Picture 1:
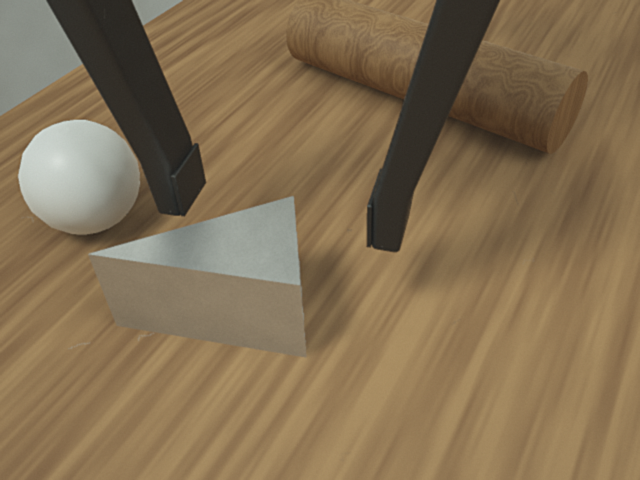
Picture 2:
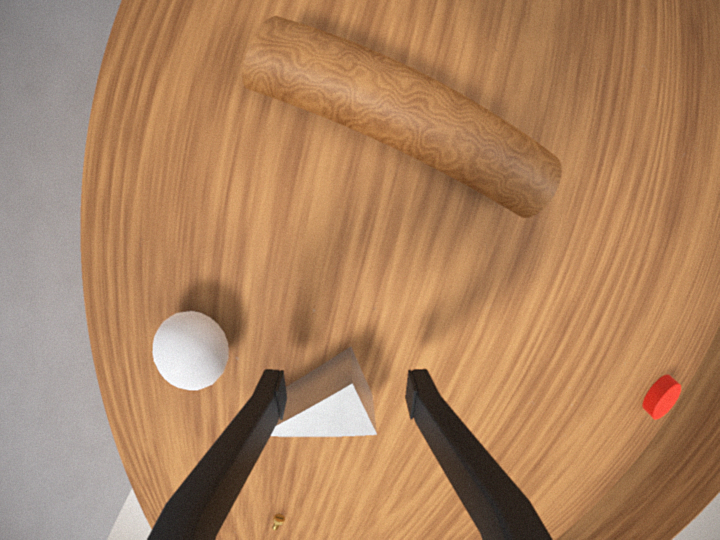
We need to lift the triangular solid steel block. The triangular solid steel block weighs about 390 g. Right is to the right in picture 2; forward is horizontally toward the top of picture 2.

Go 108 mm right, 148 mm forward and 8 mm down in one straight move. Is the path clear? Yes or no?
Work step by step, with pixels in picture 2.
Path of the gripper's tip: (346, 385) to (560, 102)
Height above the table: 32 mm to 23 mm
After 99 mm, a finger hits the rod at (531, 216).
Answer: No
